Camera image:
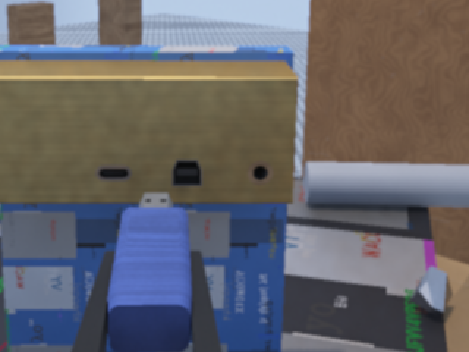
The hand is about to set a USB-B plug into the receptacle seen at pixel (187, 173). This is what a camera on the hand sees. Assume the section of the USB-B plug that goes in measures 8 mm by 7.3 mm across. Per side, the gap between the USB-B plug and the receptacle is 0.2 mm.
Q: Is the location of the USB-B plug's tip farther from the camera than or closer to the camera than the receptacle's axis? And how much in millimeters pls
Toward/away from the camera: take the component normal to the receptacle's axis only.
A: Closer, 6.7 mm

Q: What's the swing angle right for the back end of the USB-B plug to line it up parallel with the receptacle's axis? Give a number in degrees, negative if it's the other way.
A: 0
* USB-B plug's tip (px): [156, 206]
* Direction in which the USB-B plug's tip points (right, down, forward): [-0.02, -0.24, 0.97]
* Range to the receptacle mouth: 21.8 cm
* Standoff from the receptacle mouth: 42.6 mm
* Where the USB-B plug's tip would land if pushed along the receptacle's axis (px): [159, 151]
